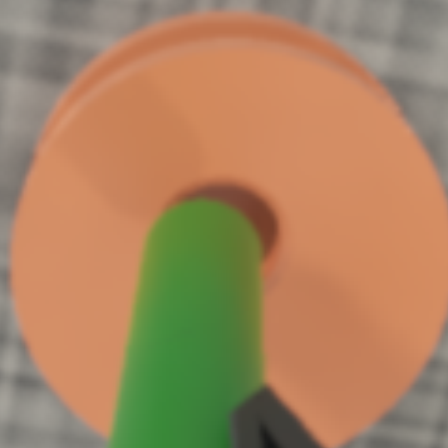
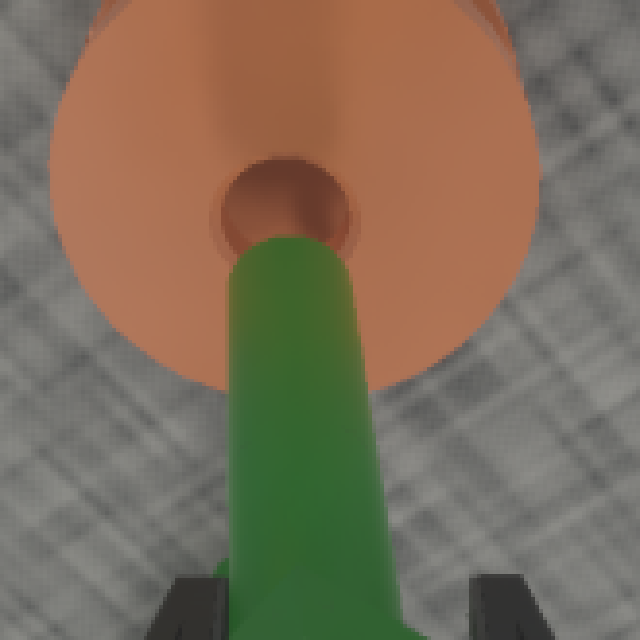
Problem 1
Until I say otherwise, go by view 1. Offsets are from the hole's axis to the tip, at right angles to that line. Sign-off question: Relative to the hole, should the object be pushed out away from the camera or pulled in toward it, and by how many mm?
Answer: Out away from the camera, 2 mm
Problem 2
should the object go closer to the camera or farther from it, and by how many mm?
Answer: farther from the camera, 2 mm
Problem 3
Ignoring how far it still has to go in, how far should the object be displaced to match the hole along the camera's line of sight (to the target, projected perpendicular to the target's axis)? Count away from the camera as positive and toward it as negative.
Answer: +2 mm
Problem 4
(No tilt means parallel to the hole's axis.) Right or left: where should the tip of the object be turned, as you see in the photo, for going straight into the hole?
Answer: left
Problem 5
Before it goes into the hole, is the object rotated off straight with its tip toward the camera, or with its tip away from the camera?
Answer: It's rotated with its tip toward the camera.
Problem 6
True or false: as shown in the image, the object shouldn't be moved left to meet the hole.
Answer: True
